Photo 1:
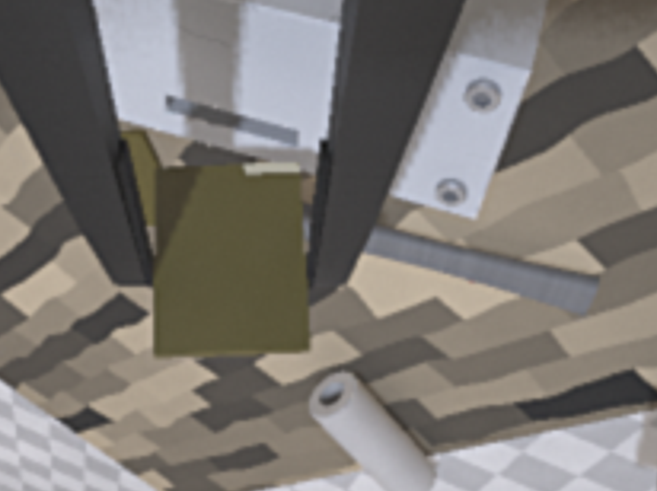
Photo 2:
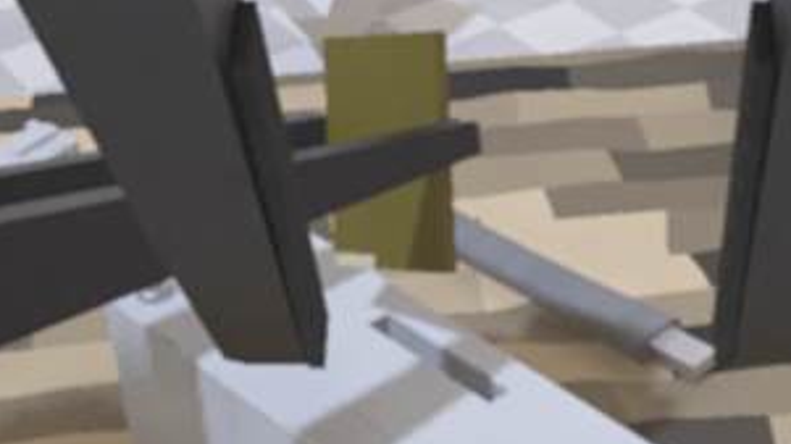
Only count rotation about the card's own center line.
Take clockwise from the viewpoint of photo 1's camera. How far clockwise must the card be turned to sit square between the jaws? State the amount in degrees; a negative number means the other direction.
1
